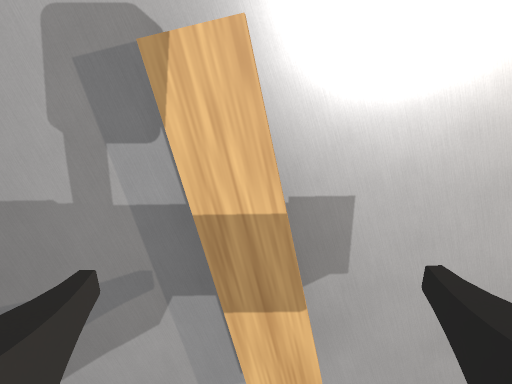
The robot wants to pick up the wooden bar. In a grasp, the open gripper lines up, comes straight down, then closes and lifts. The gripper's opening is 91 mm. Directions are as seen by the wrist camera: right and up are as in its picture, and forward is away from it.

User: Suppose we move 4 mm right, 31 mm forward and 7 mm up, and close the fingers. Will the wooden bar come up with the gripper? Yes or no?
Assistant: No
